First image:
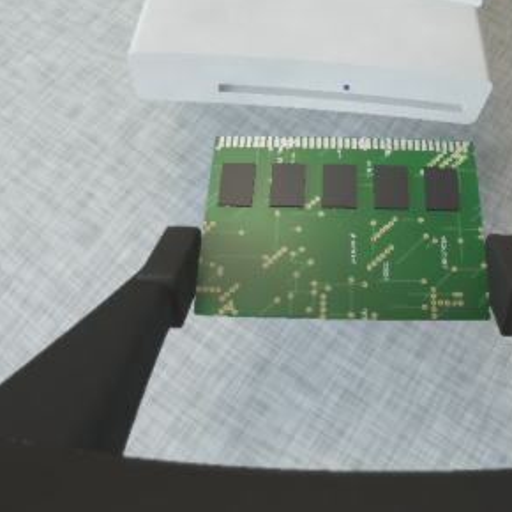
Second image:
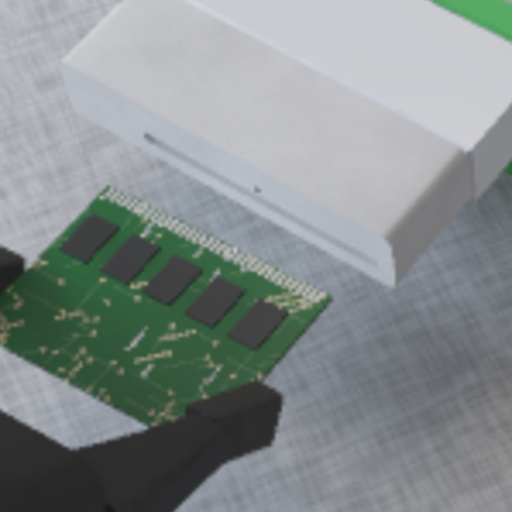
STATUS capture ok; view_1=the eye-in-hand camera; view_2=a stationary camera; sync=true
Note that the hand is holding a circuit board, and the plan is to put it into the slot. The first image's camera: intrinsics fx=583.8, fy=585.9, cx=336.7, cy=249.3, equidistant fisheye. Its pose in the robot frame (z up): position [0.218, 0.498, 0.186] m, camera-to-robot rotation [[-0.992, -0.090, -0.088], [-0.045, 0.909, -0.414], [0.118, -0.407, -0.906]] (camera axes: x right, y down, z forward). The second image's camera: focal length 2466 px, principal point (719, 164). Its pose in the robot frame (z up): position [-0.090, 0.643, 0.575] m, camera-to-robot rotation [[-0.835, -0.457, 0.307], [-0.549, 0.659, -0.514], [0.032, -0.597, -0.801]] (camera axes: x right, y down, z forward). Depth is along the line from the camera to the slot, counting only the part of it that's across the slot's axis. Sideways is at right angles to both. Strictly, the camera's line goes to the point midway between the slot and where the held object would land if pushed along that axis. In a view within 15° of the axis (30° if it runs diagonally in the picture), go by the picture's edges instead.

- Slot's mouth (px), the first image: (344, 96)
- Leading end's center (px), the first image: (344, 138)
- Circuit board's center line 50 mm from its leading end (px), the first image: (342, 305)
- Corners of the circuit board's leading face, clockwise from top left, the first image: (221, 135), (467, 141), (466, 144), (222, 138)
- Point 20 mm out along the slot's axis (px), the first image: (343, 150)
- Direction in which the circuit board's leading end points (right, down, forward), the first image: [0.02, -0.91, 0.41]
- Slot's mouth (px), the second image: (259, 199)
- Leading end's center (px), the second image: (218, 240)
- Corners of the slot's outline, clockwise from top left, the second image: (143, 131), (377, 261), (379, 269), (145, 140)
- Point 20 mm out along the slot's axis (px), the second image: (211, 252)
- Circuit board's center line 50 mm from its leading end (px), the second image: (91, 379)
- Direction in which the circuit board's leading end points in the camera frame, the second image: [0.52, -0.67, 0.52]
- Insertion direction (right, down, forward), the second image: [0.52, -0.67, 0.52]
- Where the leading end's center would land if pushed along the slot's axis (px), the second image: (259, 196)
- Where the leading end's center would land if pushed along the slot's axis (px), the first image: (345, 93)
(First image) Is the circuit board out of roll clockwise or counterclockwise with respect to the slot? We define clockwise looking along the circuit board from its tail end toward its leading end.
Counterclockwise
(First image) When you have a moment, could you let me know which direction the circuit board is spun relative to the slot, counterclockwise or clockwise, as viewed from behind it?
Counterclockwise
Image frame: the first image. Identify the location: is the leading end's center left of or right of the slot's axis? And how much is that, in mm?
0 mm
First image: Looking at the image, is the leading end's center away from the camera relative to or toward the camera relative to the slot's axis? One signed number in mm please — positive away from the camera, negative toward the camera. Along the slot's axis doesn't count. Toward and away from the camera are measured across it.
-2
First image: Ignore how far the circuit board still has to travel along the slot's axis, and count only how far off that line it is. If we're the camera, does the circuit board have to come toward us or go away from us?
away from us
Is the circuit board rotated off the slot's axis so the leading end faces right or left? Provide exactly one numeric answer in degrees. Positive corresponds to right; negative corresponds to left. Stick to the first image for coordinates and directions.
0
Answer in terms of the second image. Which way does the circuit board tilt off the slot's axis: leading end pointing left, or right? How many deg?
0 degrees
